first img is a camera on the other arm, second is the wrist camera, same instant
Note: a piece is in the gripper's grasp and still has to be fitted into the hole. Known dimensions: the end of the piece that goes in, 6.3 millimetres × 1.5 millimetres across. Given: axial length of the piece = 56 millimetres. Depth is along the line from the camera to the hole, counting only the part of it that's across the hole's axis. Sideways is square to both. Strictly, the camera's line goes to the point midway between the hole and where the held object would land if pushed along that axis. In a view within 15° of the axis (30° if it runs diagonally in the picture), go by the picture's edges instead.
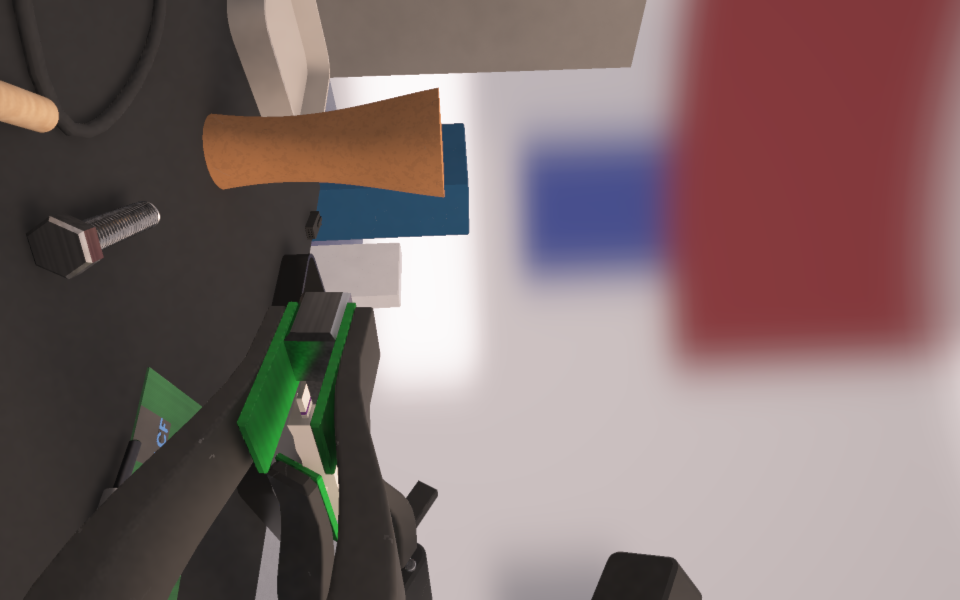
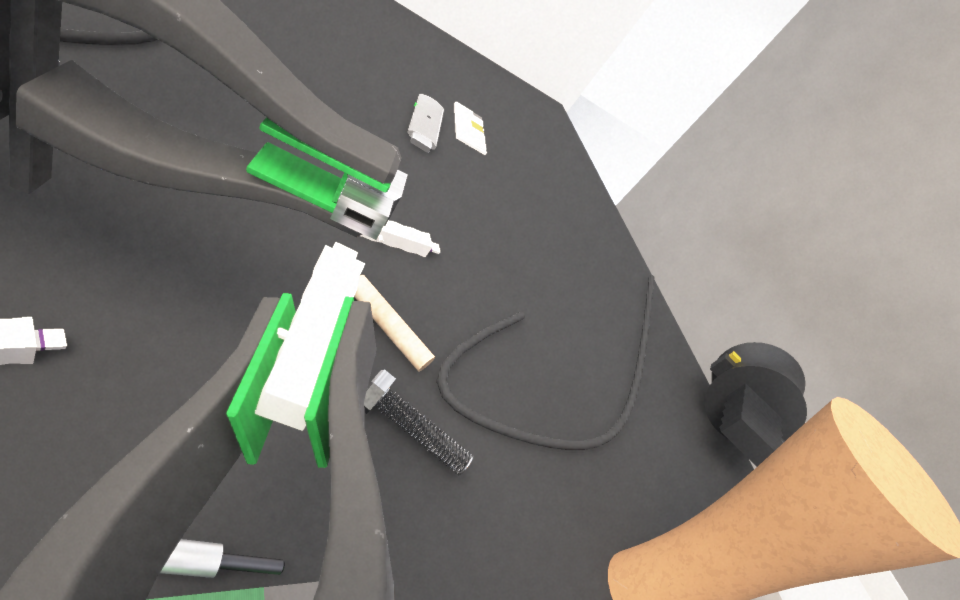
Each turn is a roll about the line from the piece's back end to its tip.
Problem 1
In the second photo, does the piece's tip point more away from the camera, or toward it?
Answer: Away

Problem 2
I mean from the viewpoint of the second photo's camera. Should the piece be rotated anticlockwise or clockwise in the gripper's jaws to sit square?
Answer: Anticlockwise

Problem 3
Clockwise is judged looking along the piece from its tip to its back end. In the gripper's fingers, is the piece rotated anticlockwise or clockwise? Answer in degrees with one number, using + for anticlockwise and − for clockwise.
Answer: 29.1
